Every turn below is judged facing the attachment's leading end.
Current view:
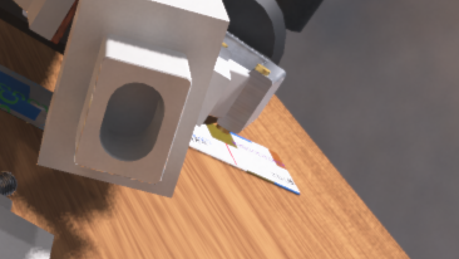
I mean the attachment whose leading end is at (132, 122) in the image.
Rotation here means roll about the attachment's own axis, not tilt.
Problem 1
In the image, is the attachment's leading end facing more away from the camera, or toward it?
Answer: toward

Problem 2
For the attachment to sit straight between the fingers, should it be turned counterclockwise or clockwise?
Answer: clockwise

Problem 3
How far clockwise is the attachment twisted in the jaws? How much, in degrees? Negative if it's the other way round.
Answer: -16.0
